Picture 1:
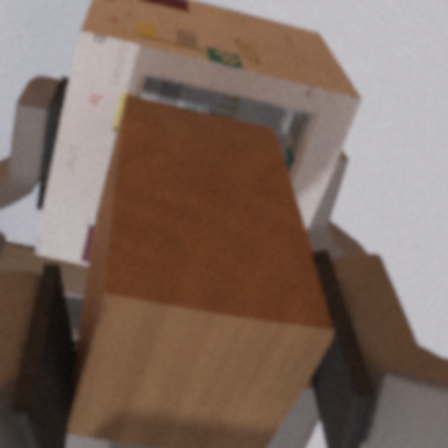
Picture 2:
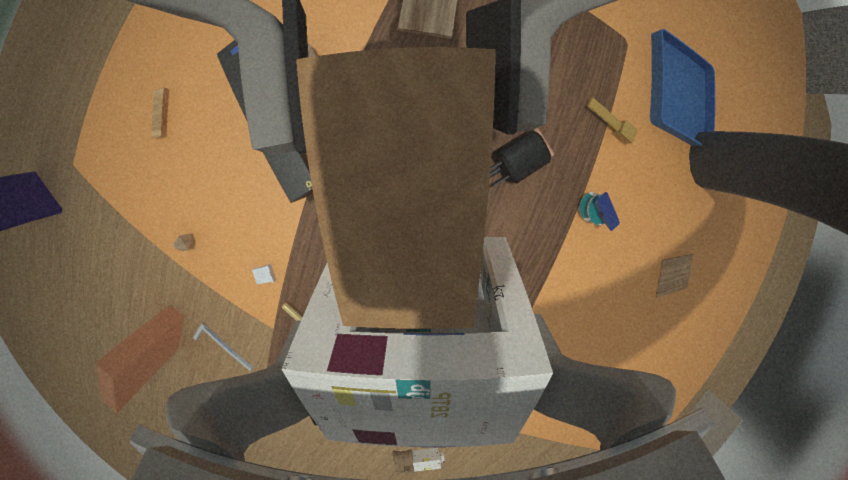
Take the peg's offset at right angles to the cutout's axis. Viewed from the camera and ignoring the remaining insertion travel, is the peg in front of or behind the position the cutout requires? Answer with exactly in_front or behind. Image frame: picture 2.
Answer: in_front

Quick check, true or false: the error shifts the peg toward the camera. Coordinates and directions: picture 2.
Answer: True

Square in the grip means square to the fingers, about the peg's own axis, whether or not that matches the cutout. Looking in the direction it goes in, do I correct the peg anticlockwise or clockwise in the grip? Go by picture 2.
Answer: anticlockwise

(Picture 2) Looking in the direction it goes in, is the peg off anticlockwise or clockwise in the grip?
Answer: clockwise

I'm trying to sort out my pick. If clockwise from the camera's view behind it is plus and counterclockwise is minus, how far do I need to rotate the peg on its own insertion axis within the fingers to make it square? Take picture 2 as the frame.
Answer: -17°

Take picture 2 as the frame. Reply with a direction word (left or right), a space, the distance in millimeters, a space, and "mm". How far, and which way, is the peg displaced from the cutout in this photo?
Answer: left 4 mm

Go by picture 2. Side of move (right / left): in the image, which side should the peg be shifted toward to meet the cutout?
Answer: Right
